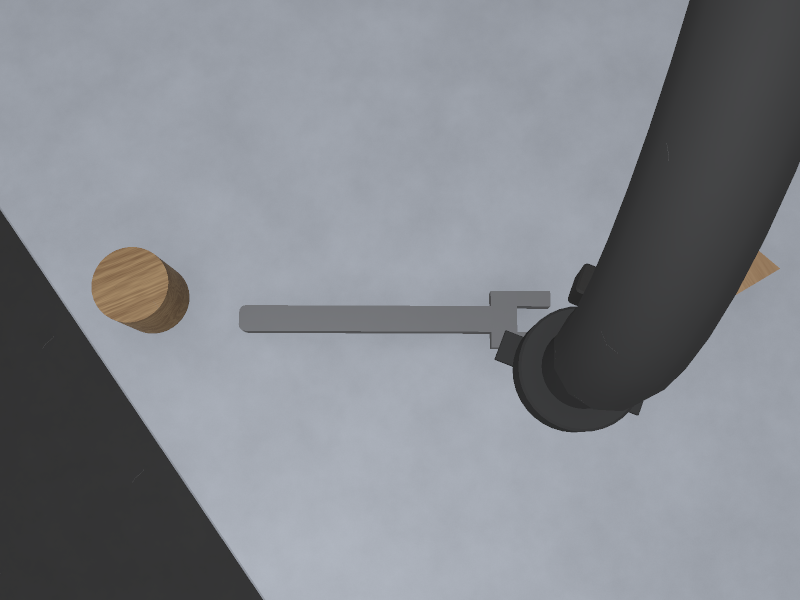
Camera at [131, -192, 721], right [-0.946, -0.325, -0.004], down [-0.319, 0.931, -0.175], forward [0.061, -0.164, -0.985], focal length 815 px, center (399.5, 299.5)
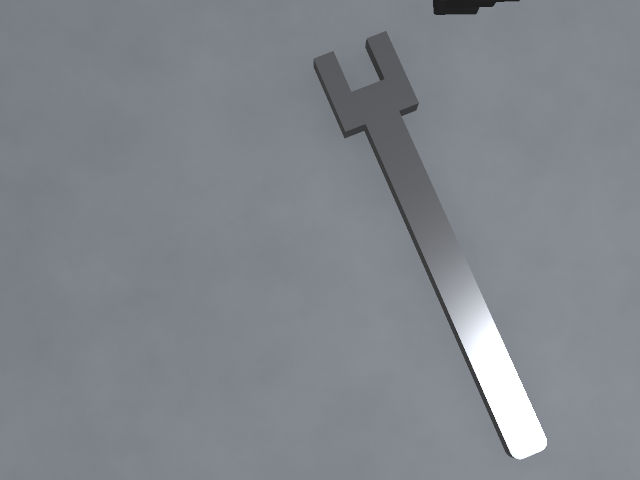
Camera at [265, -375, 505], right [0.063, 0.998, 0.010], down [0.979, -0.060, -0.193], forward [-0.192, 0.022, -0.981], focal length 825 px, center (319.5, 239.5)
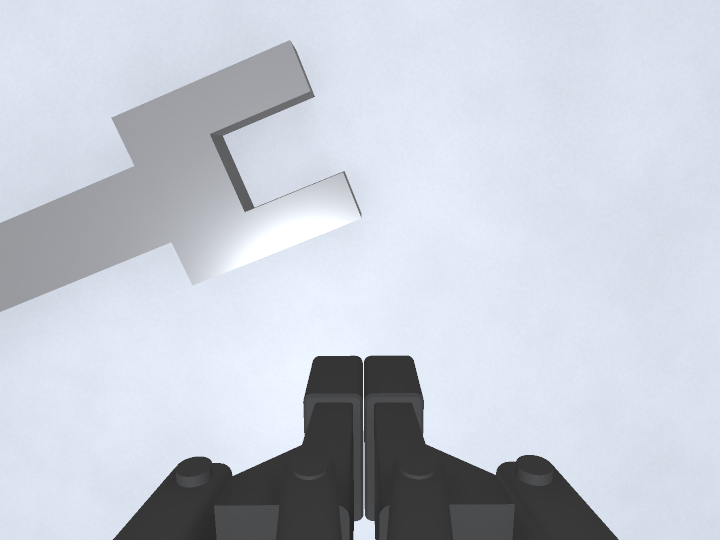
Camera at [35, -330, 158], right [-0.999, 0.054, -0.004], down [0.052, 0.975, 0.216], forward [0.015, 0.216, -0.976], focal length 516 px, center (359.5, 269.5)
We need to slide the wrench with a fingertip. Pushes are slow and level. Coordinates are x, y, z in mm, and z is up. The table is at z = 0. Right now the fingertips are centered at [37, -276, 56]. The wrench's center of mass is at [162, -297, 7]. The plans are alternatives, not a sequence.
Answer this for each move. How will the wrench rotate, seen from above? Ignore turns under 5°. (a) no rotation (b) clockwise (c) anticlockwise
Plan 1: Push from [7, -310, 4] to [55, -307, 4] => a
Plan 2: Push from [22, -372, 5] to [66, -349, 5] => a
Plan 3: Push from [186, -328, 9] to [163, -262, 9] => c
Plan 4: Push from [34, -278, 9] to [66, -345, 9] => c
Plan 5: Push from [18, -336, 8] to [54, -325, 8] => a
